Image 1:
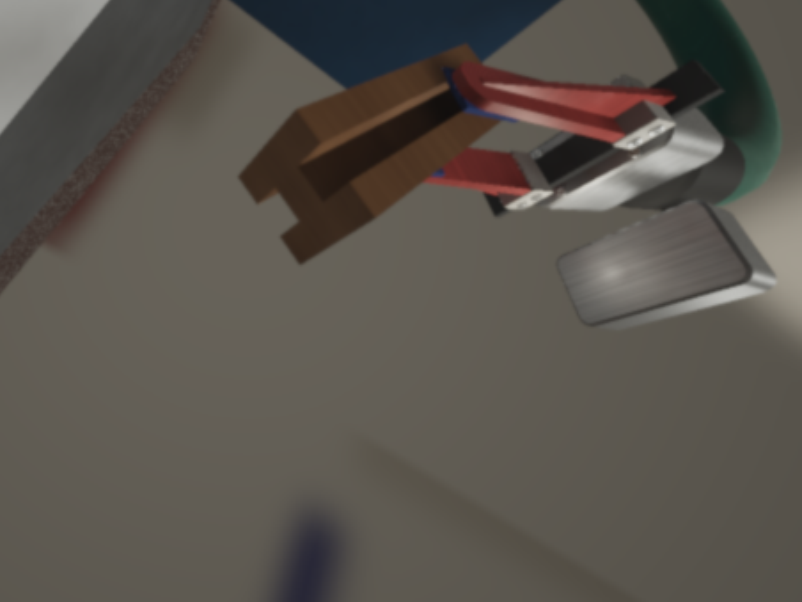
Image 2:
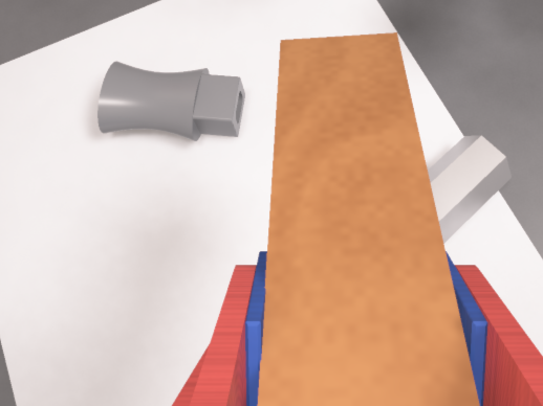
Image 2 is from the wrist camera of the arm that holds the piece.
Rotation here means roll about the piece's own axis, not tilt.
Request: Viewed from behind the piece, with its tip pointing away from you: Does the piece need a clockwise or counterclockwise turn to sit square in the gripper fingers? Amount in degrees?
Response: 4° clockwise
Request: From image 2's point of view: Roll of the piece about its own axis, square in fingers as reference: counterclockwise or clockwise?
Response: counterclockwise
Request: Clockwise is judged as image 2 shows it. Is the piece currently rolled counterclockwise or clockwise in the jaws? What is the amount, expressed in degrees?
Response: 4° counterclockwise
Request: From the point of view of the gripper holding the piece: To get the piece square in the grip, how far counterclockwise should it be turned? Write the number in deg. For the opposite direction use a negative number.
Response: -4
